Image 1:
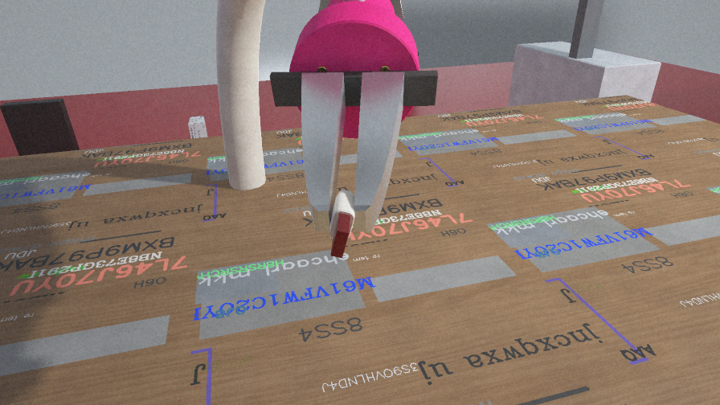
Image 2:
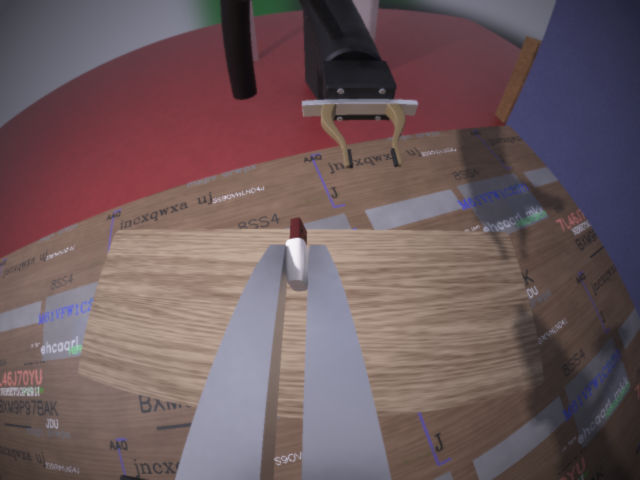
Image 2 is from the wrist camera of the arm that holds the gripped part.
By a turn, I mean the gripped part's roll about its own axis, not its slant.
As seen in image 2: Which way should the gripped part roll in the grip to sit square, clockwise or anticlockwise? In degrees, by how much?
15° clockwise

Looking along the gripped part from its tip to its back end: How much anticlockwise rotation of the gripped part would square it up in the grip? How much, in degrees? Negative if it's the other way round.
+15

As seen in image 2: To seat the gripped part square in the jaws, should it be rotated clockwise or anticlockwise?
Clockwise

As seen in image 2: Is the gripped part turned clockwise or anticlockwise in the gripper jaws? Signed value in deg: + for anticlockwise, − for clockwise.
+15
